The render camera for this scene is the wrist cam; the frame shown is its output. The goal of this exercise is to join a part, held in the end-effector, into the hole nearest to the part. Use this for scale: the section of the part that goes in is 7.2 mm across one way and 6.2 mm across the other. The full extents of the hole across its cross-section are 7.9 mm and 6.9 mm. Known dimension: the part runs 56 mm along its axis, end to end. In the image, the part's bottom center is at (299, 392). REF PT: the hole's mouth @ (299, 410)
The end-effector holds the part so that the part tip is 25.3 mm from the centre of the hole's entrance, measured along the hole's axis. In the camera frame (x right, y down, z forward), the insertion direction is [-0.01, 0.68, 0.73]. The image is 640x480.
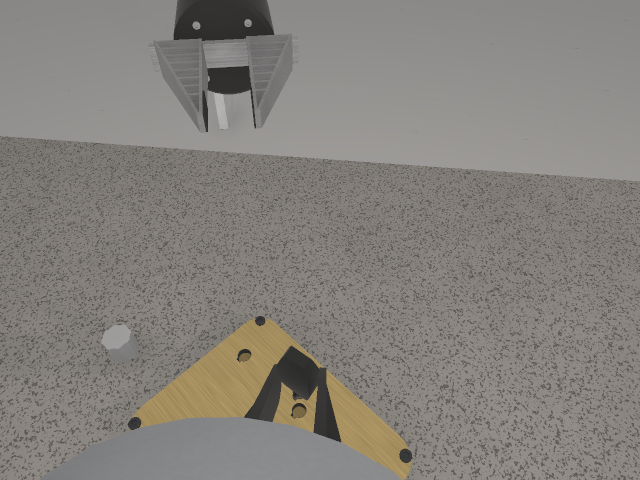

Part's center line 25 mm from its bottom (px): (298, 379)
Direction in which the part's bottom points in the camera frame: [-0.02, 0.54, 0.84]
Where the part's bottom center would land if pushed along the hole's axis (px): (300, 413)
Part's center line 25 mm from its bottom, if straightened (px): (298, 368)
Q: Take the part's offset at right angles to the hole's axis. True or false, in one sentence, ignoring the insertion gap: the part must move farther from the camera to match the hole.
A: True, it must move farther from the camera.
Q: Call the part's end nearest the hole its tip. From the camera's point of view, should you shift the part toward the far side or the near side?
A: The far side
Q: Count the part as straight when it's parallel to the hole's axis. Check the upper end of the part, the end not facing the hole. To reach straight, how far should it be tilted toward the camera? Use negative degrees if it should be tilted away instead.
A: -10°
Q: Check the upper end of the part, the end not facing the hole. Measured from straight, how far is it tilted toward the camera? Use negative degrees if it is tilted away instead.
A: 10°
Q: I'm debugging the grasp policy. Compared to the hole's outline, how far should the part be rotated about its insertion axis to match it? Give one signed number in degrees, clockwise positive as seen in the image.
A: 10°
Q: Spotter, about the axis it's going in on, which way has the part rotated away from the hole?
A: Counterclockwise
